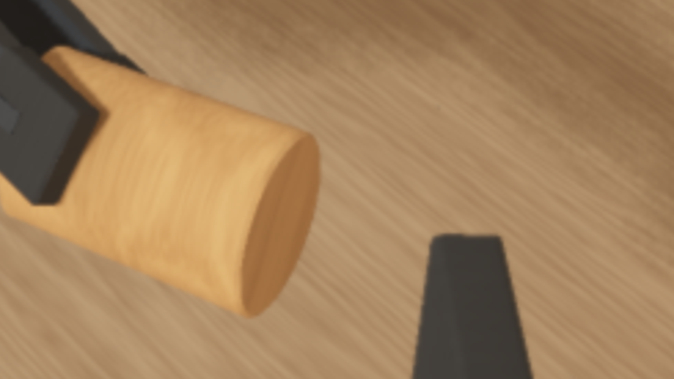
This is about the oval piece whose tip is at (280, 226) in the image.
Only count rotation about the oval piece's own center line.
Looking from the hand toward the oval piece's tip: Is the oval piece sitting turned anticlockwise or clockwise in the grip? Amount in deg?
8 degrees anticlockwise

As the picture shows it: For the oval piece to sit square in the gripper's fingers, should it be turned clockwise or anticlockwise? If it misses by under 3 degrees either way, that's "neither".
anticlockwise

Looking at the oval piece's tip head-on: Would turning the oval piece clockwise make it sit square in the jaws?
no

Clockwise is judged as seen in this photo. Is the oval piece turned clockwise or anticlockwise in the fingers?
clockwise
